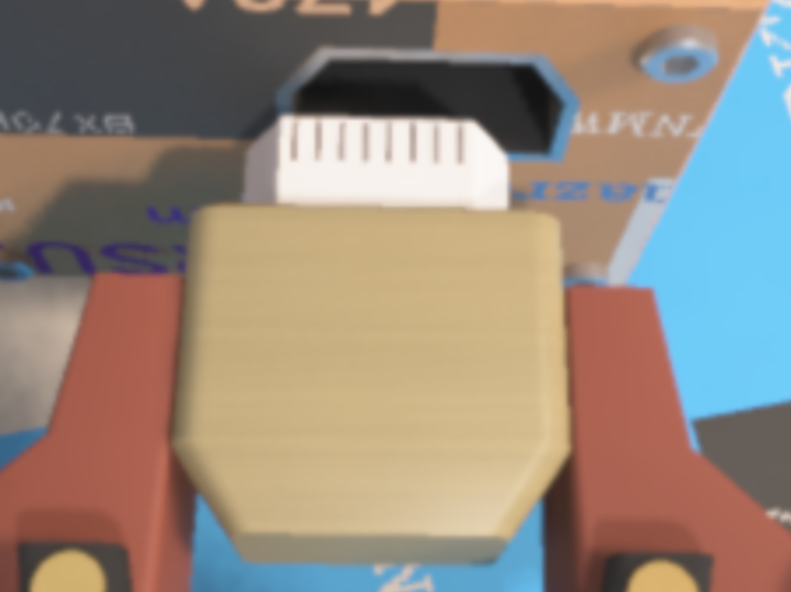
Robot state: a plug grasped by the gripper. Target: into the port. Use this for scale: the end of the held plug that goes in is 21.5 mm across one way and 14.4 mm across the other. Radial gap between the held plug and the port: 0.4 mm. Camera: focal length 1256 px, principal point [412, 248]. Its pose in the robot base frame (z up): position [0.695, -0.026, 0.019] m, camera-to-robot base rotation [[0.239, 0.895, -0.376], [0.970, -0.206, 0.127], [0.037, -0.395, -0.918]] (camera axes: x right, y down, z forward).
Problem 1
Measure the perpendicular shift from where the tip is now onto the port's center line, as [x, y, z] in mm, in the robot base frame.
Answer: [1.0, 3.9, 4.3]
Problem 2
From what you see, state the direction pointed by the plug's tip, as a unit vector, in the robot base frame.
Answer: [-0.97, 0.24, 0.00]
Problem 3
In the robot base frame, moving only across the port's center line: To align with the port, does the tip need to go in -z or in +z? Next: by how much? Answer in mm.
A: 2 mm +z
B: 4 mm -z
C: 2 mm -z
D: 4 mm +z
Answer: D
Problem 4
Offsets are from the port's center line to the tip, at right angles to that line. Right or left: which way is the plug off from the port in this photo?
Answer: It's off to the left.
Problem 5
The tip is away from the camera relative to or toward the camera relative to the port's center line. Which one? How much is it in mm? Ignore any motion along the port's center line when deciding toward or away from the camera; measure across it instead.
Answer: away, 4 mm
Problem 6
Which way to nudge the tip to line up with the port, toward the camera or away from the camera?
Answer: toward
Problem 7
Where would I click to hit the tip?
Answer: [376, 159]
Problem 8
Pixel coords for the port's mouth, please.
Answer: [427, 108]
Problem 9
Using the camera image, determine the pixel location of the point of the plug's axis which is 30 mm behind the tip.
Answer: [370, 518]
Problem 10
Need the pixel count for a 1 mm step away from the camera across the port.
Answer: 6.1
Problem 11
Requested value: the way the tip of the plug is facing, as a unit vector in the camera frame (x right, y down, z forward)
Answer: [0.01, -0.92, 0.40]
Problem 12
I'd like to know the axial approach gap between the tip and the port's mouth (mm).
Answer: 3 mm
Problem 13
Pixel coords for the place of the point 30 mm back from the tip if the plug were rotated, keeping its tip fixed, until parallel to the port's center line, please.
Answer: [367, 518]
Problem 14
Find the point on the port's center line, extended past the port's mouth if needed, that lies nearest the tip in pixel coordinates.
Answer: [427, 136]
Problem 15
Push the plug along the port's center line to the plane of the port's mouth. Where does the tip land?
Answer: [377, 132]
